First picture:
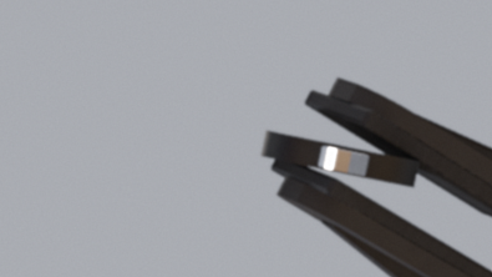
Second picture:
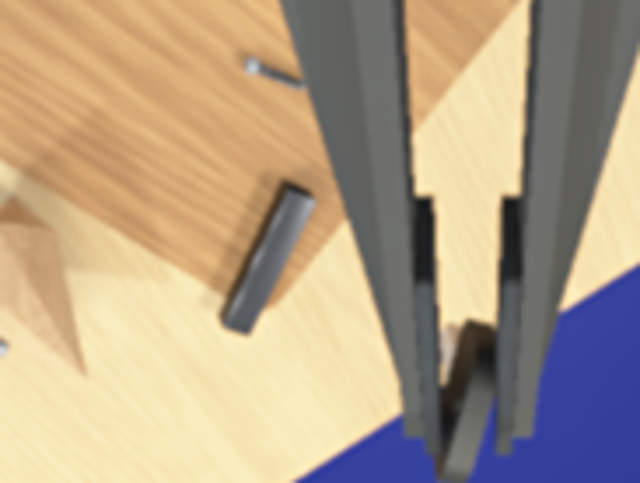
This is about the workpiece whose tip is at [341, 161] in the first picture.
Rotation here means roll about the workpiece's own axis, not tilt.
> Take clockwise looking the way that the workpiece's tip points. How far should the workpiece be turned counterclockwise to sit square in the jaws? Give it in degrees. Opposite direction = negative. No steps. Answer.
16

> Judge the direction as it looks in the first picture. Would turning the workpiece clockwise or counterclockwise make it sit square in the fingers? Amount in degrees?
16 degrees clockwise
